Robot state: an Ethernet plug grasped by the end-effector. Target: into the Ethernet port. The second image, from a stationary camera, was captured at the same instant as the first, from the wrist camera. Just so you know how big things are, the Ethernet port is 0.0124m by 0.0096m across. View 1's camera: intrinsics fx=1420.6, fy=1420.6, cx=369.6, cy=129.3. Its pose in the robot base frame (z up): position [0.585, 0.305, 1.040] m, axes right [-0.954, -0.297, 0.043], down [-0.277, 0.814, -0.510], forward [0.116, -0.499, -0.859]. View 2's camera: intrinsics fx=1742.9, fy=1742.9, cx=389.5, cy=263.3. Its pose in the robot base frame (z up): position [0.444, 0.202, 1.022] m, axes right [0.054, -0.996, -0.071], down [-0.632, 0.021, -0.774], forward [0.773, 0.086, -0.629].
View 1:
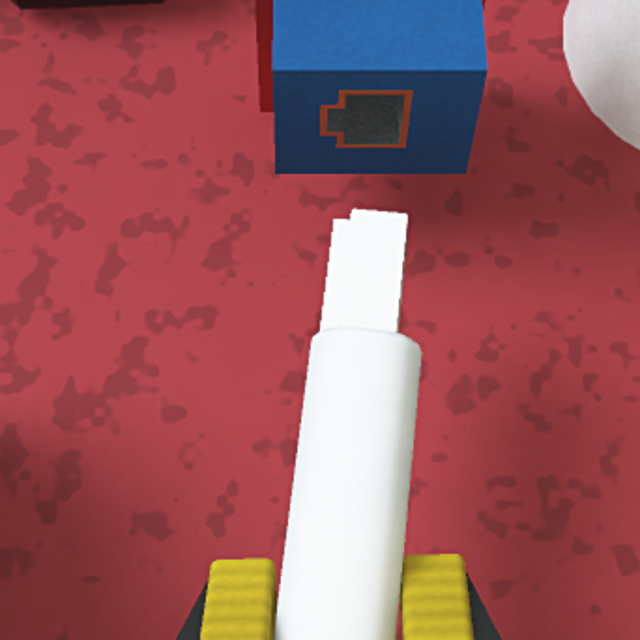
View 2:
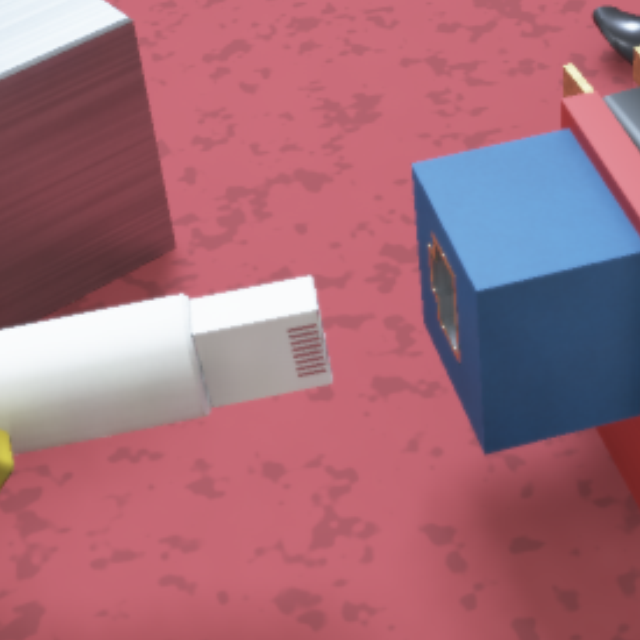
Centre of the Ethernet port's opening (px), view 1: [373, 119]
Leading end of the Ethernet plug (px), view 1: [379, 229]
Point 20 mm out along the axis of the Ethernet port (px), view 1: [378, 262]
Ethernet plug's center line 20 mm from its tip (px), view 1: [362, 388]
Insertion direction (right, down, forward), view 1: [-0.03, -0.86, 0.51]
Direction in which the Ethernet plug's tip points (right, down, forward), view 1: [0.10, -0.88, 0.46]
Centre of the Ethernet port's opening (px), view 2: [446, 298]
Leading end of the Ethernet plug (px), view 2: [322, 329]
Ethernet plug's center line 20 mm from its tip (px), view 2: [158, 362]
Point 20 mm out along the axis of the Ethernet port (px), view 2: [286, 336]
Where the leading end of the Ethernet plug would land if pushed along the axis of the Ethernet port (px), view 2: [447, 300]
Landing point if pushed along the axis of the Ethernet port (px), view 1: [376, 119]
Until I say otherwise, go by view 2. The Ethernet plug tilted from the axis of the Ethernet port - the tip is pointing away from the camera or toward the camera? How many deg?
8 deg toward
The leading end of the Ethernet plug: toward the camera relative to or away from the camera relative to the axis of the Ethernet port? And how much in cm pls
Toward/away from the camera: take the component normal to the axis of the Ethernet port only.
0.0 cm
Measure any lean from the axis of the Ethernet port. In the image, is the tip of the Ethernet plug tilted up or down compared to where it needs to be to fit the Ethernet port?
down
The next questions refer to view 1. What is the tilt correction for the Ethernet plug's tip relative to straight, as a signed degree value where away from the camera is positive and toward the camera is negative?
+3°
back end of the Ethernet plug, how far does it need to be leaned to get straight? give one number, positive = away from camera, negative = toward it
-3°
